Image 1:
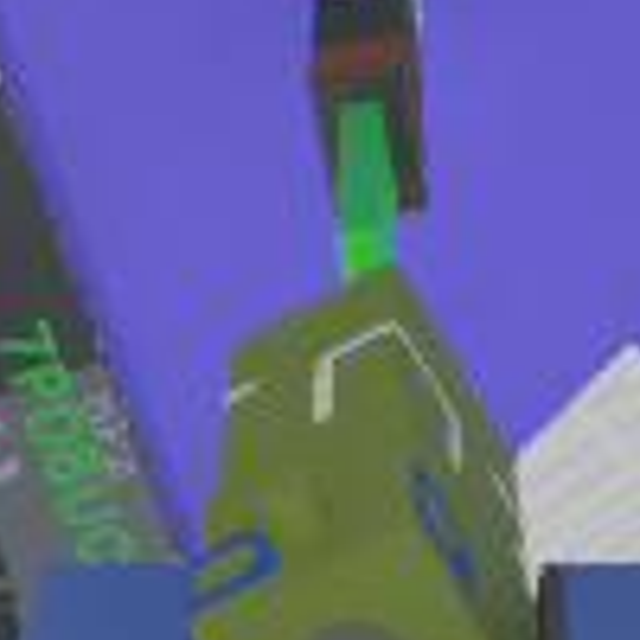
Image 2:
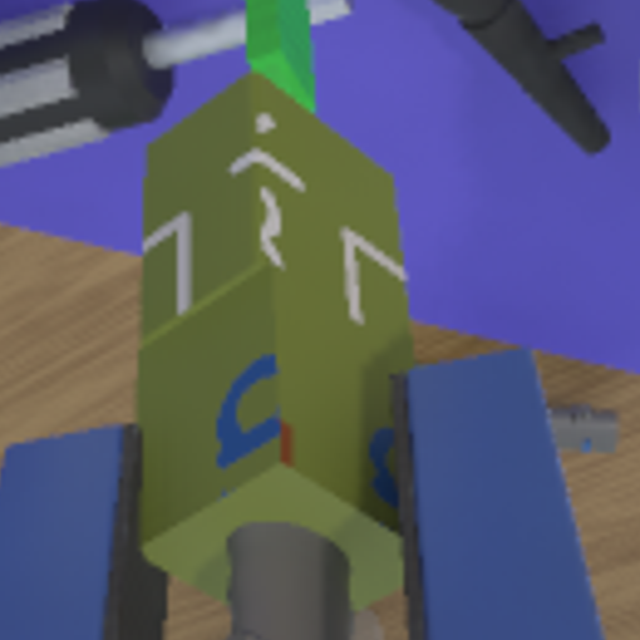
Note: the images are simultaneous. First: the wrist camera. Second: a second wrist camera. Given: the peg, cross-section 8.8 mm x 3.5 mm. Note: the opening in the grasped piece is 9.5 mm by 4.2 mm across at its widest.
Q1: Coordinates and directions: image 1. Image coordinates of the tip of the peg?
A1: (367, 286)

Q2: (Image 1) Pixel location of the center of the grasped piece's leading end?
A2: (375, 405)

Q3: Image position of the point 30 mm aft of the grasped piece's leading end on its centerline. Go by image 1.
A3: (374, 599)

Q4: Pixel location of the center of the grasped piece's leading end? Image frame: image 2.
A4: (270, 163)

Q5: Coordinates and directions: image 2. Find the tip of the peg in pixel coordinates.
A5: (282, 92)

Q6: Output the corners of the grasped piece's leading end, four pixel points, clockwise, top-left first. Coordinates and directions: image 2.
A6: (139, 148), (253, 65), (398, 177), (286, 252)

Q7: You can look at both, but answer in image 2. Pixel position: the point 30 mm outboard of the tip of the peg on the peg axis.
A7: (295, 326)

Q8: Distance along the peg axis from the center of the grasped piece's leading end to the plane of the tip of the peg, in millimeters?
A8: 13.8 mm

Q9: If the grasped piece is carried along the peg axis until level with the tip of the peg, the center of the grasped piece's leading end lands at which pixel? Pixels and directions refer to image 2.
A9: (265, 63)

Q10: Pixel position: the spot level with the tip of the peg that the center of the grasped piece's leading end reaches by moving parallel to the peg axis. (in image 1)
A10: (375, 334)

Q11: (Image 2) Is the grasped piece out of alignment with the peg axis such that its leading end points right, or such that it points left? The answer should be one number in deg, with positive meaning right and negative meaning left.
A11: 0

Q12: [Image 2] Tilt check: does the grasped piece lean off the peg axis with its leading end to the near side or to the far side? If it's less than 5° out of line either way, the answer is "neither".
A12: neither

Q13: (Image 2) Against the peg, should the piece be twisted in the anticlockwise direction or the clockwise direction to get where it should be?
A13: clockwise

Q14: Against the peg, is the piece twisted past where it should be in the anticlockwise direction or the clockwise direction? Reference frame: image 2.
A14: anticlockwise

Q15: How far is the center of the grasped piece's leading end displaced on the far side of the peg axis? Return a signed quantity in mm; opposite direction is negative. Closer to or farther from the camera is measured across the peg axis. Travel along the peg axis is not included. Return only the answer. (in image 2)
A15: -3.9

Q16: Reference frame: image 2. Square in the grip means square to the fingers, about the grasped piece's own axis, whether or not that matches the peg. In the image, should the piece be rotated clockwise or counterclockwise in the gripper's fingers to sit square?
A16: clockwise
